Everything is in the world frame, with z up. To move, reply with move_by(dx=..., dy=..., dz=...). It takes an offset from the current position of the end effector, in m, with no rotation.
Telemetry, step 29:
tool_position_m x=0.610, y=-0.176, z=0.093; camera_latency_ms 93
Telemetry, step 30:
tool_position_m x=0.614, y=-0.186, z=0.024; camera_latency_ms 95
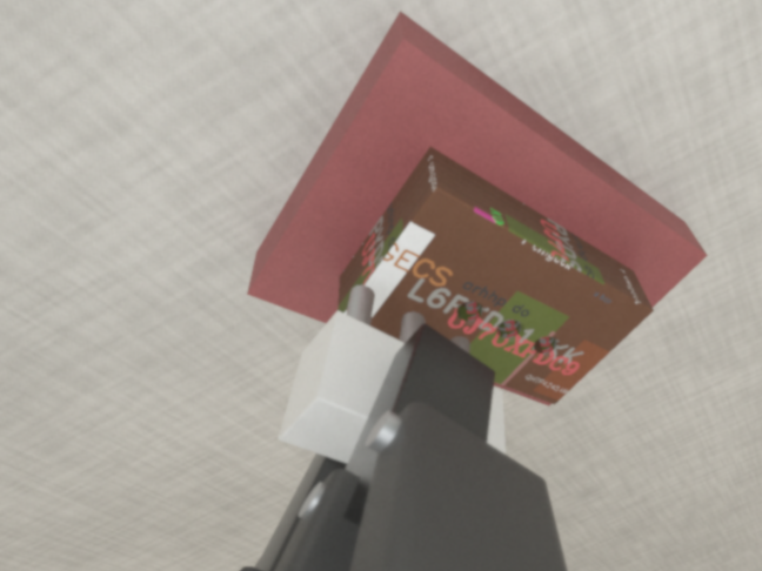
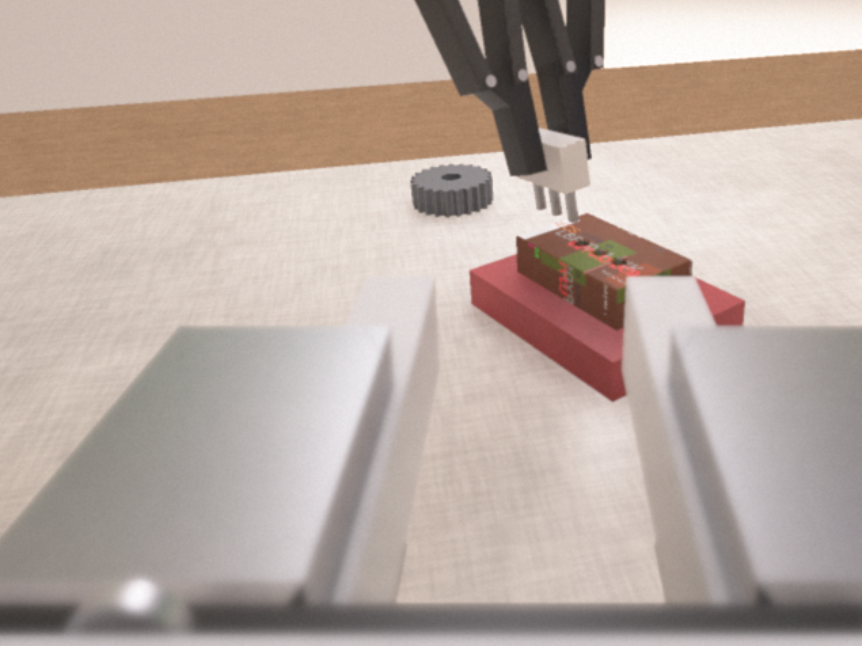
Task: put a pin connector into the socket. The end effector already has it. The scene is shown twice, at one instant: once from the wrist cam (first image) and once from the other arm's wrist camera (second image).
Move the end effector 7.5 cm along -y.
move_by(dx=0.000, dy=-0.075, dz=0.000)
